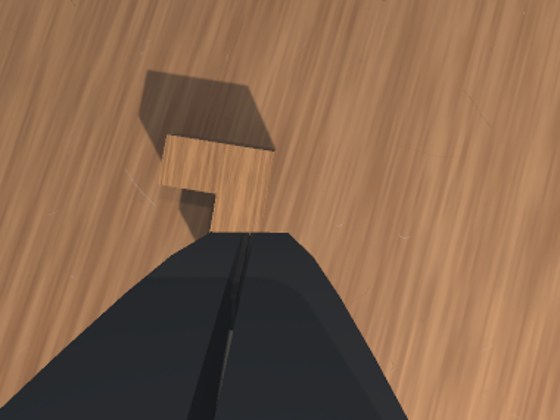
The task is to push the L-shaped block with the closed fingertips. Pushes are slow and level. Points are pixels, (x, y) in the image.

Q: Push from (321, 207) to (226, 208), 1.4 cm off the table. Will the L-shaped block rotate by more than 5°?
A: Yes.
